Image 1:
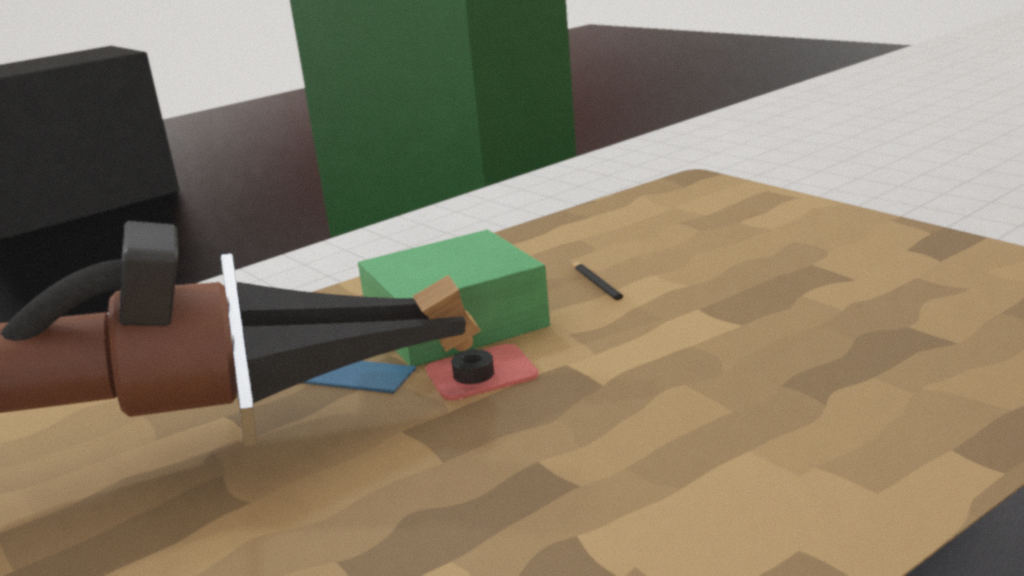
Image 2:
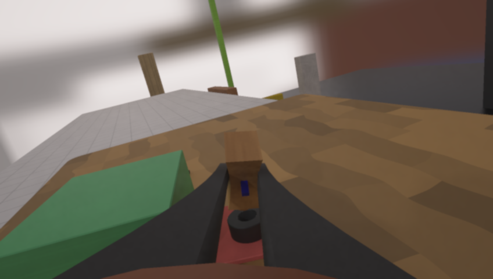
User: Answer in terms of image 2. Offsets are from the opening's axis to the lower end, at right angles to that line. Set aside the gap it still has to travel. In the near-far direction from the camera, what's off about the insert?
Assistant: It's too near the camera.
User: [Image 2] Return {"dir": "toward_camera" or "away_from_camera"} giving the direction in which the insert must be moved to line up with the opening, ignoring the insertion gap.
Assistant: {"dir": "away_from_camera"}
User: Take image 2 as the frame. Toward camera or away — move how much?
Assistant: 3.1 mm away from the camera.
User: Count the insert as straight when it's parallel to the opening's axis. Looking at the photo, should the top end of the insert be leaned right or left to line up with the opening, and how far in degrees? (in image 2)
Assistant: Left, 9°
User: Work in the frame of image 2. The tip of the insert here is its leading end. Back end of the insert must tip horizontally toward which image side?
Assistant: Left
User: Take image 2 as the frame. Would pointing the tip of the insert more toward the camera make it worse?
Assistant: No
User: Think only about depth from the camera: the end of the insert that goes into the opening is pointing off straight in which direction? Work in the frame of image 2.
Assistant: Away from the camera
